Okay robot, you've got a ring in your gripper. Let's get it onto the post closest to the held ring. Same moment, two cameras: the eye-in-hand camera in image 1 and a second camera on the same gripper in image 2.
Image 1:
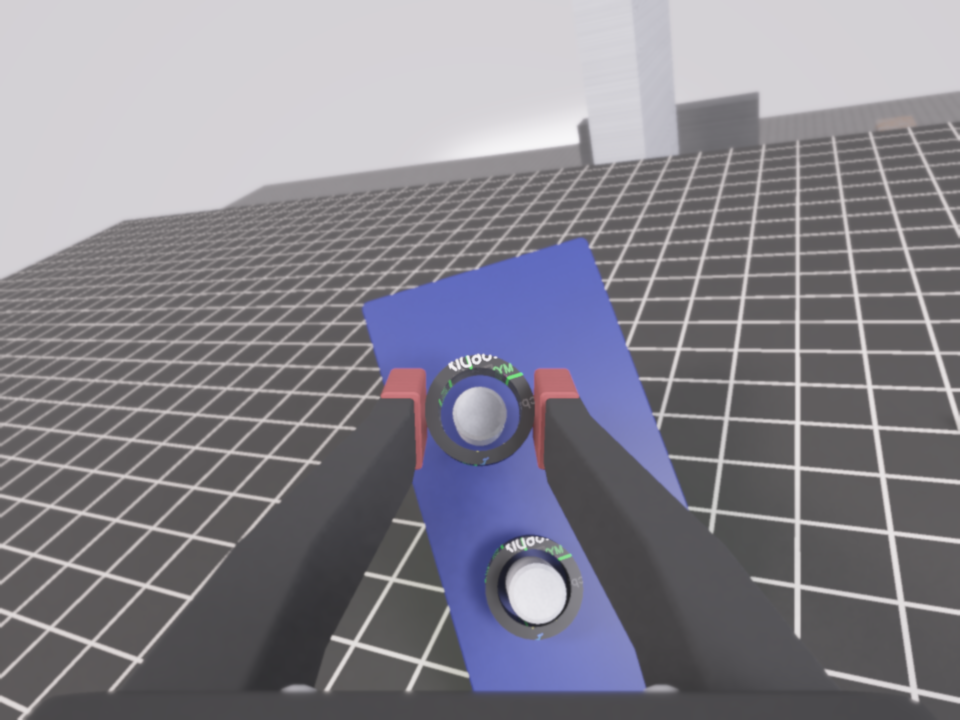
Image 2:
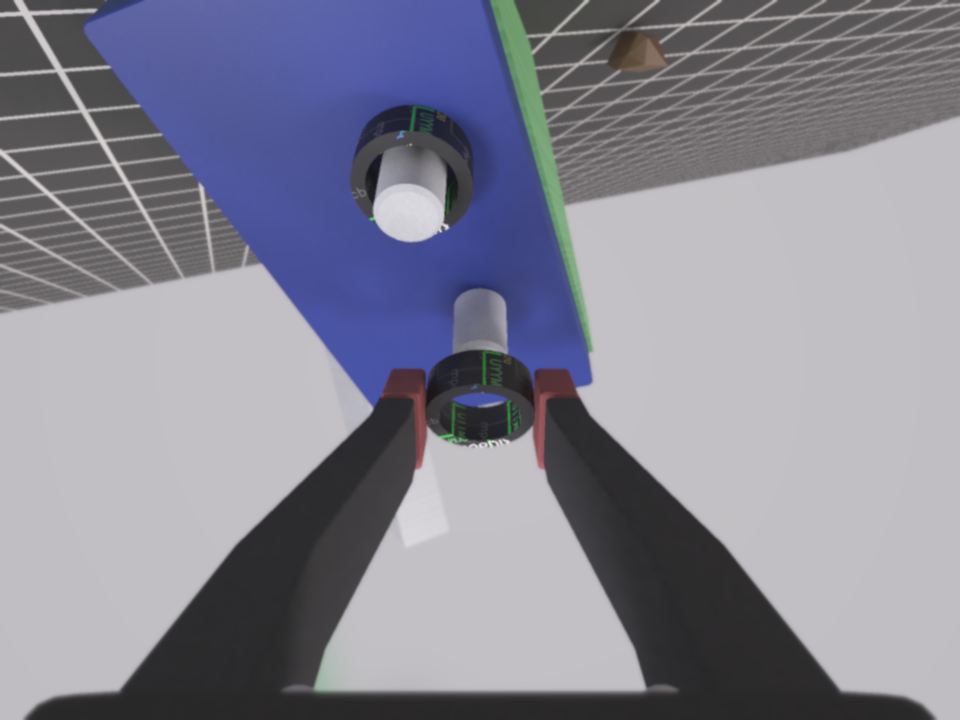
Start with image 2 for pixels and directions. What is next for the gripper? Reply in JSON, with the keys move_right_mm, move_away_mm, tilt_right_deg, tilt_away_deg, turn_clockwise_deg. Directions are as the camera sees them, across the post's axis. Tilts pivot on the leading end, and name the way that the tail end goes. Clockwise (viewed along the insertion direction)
{"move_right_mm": 0.0, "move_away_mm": 1.6, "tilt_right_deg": 0, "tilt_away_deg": 0, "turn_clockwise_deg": 0}
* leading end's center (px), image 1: (480, 414)
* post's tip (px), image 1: (479, 413)
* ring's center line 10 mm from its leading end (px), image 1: (479, 409)
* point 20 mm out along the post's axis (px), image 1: (479, 404)
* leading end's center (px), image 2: (479, 383)
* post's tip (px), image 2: (480, 361)
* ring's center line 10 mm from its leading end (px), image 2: (480, 410)
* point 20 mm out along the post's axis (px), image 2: (480, 414)
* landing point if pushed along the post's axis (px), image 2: (479, 358)
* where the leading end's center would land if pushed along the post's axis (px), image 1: (480, 417)
